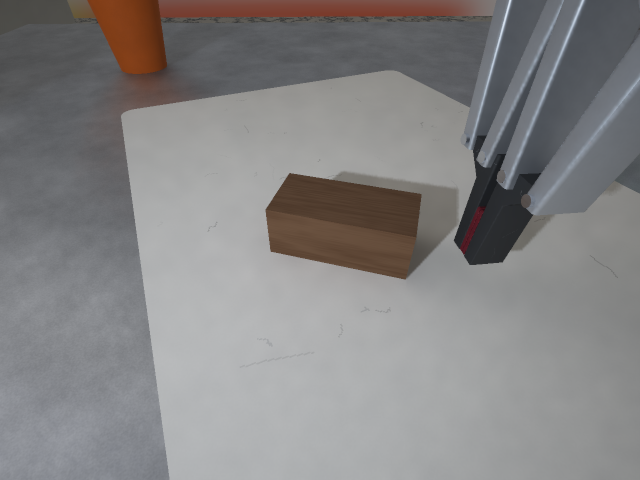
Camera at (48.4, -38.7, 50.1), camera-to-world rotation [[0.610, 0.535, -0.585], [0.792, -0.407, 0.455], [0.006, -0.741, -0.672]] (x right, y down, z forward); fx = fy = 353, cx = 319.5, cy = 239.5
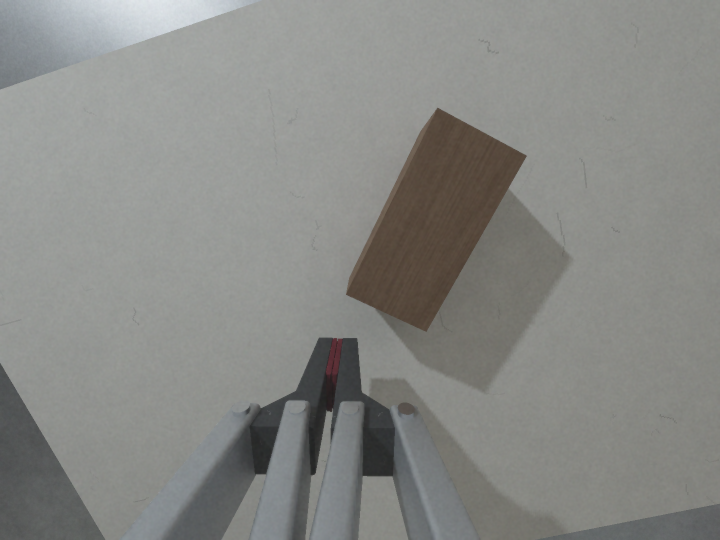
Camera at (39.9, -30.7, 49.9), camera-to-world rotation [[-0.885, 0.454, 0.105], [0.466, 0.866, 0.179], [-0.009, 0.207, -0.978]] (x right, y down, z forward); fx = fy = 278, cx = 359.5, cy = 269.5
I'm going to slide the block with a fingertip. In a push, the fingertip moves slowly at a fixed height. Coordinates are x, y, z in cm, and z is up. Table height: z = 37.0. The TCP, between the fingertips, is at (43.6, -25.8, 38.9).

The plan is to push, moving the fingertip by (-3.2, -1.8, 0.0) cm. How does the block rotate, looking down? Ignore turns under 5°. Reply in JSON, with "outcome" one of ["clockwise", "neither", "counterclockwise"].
{"outcome": "neither"}

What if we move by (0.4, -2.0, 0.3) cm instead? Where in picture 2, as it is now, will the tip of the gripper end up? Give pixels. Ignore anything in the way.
(305, 323)

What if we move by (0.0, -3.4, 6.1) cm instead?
(228, 372)
